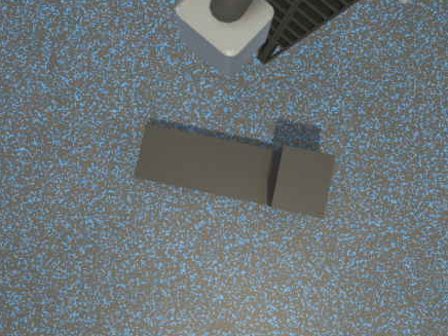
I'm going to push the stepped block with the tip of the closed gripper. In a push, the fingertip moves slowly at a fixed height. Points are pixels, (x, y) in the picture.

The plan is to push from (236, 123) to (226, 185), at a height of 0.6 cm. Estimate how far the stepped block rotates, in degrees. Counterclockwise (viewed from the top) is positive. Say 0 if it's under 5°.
30
